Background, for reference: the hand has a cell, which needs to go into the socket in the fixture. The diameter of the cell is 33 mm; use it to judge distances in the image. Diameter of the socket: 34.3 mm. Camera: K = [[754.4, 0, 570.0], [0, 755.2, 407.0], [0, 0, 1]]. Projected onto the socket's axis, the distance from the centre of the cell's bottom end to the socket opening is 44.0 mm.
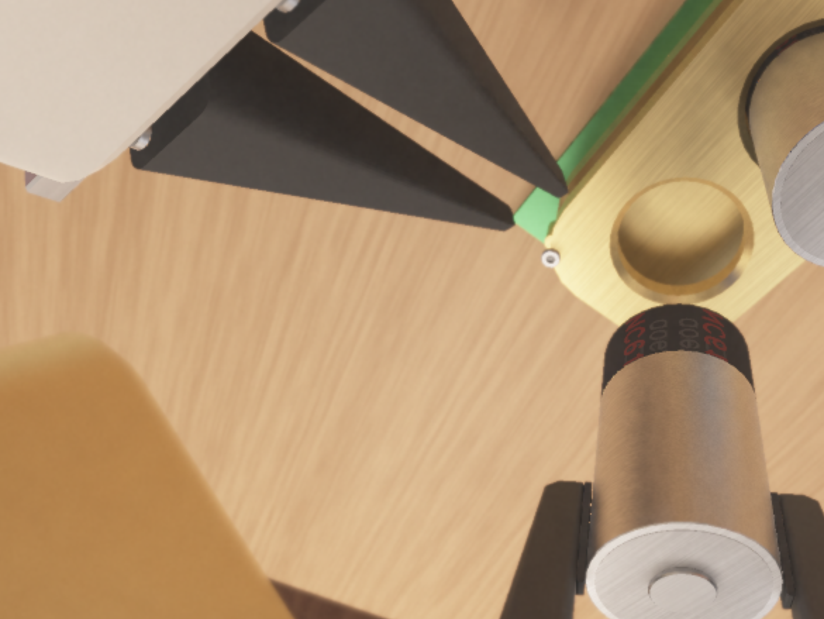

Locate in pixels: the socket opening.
(681, 245)
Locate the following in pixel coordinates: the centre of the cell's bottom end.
(675, 363)
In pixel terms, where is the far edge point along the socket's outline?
(683, 299)
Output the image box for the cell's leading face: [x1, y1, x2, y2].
[603, 302, 749, 416]
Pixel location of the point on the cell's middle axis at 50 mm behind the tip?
(681, 535)
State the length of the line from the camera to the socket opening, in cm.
20.8 cm
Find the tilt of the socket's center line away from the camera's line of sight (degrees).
29°
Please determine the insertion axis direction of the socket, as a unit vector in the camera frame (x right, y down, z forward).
[0.08, -0.66, 0.75]
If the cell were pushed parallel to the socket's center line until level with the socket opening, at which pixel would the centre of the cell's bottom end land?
(671, 263)
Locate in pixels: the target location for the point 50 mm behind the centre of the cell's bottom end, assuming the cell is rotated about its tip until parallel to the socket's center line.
(683, 535)
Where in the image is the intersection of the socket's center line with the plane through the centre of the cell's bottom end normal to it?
(687, 344)
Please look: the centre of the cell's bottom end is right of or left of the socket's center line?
Left
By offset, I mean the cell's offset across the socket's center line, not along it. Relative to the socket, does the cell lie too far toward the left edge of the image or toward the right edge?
It lies too far toward the left edge.
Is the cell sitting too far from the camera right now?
Yes
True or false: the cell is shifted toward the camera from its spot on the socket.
False
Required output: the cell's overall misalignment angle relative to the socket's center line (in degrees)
0°
